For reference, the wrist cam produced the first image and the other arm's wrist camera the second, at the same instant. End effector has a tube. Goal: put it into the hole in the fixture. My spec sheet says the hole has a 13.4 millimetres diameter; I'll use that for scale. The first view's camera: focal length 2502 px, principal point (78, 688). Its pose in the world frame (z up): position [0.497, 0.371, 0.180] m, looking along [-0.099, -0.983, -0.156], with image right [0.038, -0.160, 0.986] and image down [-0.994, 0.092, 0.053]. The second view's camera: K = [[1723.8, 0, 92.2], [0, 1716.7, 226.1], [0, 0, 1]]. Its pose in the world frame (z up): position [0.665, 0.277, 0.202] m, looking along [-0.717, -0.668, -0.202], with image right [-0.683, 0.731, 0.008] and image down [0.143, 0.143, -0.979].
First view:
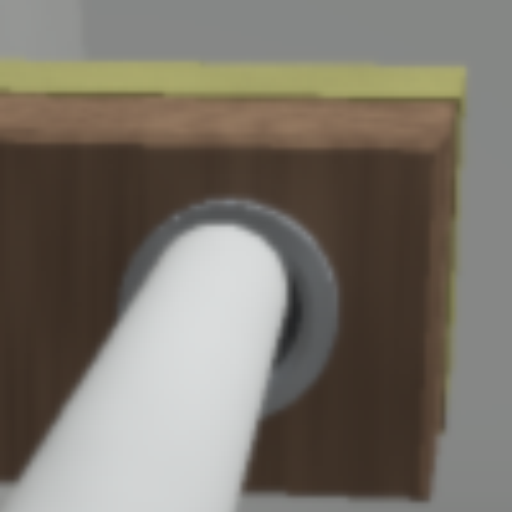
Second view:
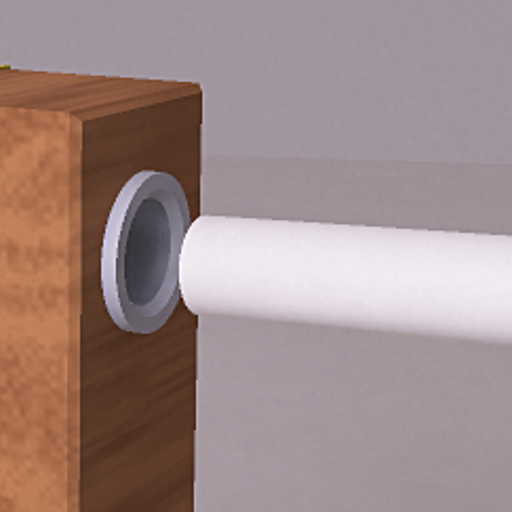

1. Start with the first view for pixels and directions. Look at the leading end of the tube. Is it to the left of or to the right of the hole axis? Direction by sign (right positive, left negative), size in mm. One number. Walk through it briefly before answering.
Tip at (218, 292), hole at (226, 314)
Gap along the axis ≈ 8.2 mm
Pushed straight in, it lands at (229, 276)
Its miss has a component of 1.7 px right
Scale that way ≈ 10.96 px/mm
Offset = 1.7 / 10.96 = 0.2 mm
Final answer: +0.2
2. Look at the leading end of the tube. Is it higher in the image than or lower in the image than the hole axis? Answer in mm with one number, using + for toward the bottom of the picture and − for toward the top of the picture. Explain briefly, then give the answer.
Tip at (218, 292), hole at (226, 314)
Gap along the axis ≈ 8.2 mm
Pushed straight in, it lands at (229, 276)
Its miss has a component of 38.1 px toward the top of the picture
Scale that way ≈ 10.97 px/mm
Offset = 38.1 / 10.97 = 3.5 mm
Final answer: -3.5
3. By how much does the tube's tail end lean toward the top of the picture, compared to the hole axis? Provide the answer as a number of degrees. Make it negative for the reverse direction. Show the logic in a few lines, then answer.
Tip at (218, 292)
50 mm back along its center line: (172, 401)
If it were straight, that would be at (137, 419)
The difference has a component of 19.8 px toward the top of the picture
At about 14.26 px/mm, that's 19.8 / 14.26 = 1.4 mm
Its tail end leans asin(1.4 / 50) = 2° that way, so its tip points toward the bottom of the picture
Final answer: +2
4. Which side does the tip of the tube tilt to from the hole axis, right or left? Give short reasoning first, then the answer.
Tip at (218, 292)
50 mm back along its center line: (172, 401)
If it were straight, that would be at (137, 419)
The difference has a component of 34.6 px right
At about 14.41 px/mm, that's 34.6 / 14.41 = 2.4 mm
Its tail end leans asin(2.4 / 50) = 3° that way, so its tip points left
Final answer: left
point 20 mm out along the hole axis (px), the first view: (200, 358)
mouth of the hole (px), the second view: (155, 253)
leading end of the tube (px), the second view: (202, 265)
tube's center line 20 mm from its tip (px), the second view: (360, 278)
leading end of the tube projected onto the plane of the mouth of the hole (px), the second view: (141, 257)
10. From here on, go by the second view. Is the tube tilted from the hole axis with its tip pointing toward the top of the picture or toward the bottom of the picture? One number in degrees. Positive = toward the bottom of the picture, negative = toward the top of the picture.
+2
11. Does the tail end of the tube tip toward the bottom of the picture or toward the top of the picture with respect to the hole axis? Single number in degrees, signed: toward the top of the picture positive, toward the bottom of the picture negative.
+2
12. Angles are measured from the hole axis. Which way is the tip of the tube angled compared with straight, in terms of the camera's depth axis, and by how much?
Away from the camera, 2°
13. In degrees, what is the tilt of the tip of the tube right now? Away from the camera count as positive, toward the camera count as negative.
+2°
